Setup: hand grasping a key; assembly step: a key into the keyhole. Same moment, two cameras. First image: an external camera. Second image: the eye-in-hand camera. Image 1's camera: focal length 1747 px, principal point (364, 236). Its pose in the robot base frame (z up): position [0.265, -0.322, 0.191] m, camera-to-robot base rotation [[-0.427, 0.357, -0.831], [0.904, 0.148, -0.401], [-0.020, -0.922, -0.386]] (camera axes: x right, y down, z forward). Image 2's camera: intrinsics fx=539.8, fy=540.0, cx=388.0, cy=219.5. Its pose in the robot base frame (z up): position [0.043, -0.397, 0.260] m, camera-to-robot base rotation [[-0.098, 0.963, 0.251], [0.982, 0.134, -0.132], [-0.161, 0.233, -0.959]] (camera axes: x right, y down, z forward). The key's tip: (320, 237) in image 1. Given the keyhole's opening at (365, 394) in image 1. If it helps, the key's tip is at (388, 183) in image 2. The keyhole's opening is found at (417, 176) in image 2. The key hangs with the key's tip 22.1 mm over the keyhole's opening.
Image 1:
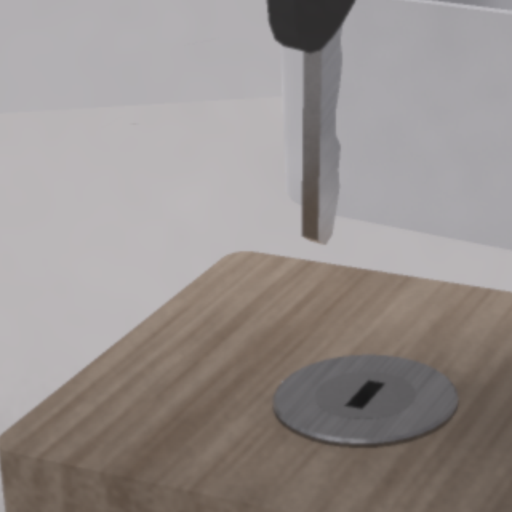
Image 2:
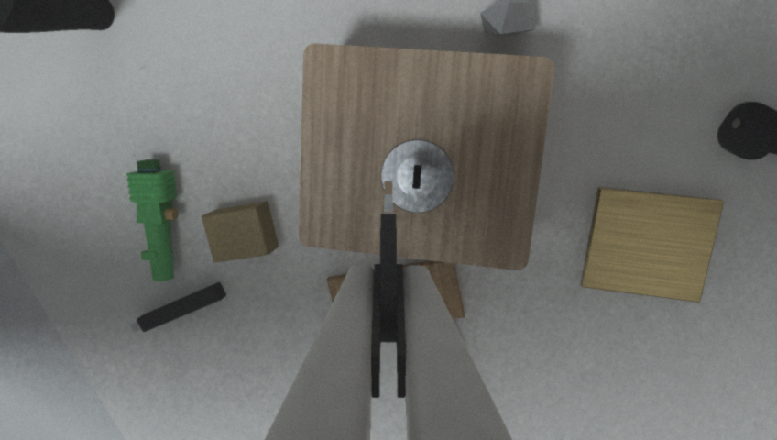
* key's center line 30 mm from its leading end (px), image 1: (324, 53)
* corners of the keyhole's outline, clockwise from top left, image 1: (368, 380), (385, 383), (362, 409), (344, 406)
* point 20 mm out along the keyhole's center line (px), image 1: (362, 260)
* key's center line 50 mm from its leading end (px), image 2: (388, 283)
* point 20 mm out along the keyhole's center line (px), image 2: (409, 187)
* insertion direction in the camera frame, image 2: [0.16, -0.23, 0.96]
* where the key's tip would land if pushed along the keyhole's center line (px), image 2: (398, 173)
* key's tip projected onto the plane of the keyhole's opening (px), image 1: (325, 384)
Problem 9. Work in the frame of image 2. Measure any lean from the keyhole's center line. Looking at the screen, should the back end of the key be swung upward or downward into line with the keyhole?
upward
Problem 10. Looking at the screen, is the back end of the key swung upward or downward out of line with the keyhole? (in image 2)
downward
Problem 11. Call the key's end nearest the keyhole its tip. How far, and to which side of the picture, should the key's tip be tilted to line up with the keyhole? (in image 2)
9° to the right
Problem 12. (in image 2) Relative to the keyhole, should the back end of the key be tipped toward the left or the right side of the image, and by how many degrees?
Toward the left side, 9 degrees
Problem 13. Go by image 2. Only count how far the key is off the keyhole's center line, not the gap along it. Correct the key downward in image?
Yes
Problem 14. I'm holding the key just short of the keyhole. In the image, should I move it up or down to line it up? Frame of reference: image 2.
down
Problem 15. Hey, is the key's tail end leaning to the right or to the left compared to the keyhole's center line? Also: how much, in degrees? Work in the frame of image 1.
right, 3°
